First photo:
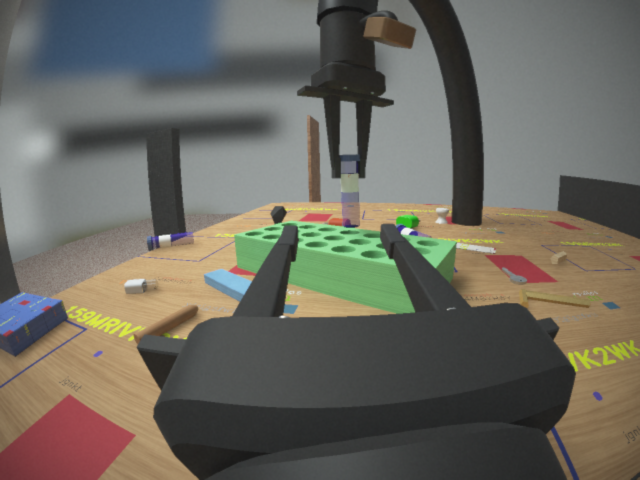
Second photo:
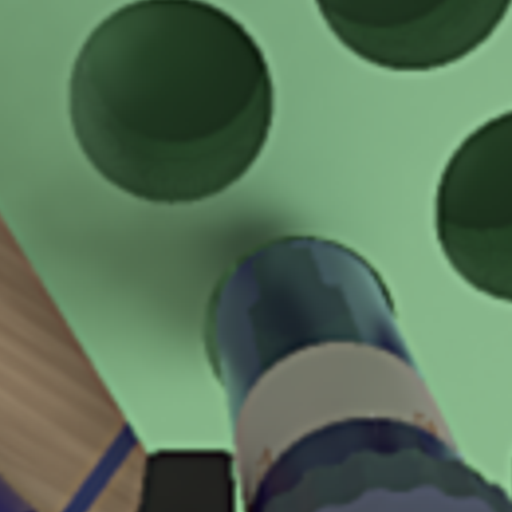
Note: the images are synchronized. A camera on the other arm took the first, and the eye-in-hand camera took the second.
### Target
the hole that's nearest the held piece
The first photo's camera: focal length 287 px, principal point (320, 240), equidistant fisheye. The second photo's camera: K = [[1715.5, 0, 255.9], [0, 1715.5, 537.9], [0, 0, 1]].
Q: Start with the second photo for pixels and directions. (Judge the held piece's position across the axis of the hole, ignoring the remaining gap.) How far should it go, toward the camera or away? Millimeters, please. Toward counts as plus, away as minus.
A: -3.8 mm
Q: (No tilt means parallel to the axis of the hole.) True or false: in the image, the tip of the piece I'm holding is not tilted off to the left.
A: False
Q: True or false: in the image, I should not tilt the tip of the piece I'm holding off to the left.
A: True
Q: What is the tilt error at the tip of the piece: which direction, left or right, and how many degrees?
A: Left, 2°
